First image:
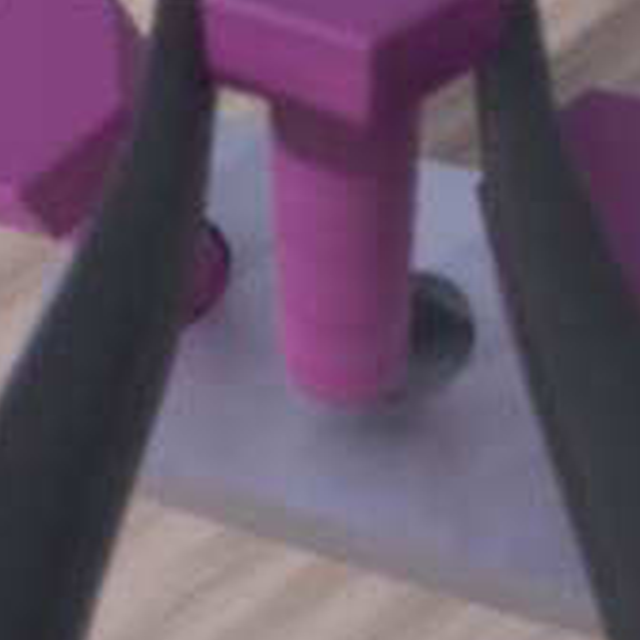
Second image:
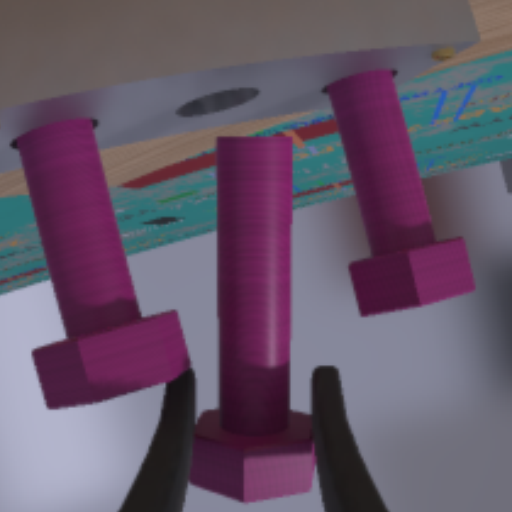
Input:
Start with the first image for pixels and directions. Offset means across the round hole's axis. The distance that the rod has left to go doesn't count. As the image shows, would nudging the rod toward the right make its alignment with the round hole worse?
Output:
No
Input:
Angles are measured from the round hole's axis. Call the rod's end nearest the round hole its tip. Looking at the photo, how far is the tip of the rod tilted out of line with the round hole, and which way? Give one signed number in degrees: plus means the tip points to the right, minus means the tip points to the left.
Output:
-14°
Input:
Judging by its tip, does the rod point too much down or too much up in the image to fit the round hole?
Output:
down
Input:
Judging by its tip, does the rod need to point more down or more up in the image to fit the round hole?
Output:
up
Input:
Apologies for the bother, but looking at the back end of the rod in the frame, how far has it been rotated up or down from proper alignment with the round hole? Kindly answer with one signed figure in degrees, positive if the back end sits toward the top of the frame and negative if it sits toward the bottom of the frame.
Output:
+9°
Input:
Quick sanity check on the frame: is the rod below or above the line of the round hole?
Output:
Below
